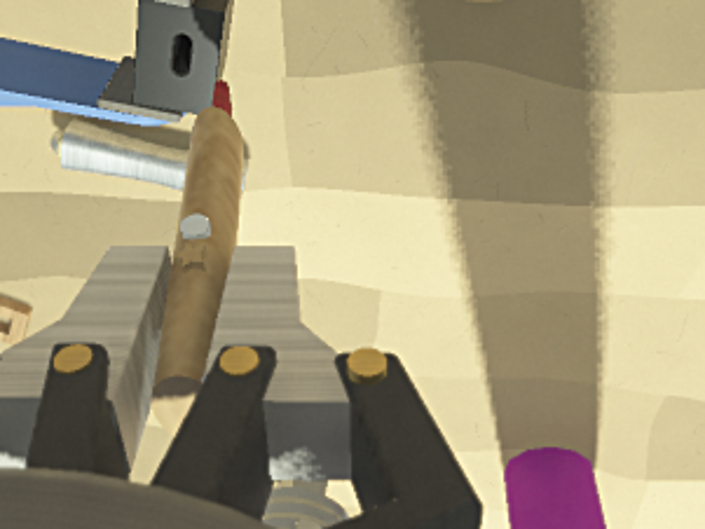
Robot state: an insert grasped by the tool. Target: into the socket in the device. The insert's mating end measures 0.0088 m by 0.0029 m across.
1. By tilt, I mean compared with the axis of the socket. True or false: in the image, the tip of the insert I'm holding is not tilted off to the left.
False

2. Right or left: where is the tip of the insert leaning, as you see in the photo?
left

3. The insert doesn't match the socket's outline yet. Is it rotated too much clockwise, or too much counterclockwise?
It's rotated too much counterclockwise.

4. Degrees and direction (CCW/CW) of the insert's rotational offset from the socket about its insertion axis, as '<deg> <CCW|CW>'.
13.5 CCW

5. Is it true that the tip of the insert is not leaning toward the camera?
No

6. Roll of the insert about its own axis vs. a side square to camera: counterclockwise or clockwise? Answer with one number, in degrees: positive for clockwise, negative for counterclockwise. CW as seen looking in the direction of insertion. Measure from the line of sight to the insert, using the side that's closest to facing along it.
-12.5
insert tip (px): (223, 96)
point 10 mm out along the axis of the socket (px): (173, 78)
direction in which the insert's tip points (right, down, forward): [-0.01, -0.70, 0.71]
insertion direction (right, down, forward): [0.03, -0.60, 0.80]
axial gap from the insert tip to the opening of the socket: 1.2 cm
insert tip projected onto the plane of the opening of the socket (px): (230, 67)
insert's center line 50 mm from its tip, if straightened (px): (182, 266)
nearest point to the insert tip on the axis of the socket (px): (171, 84)
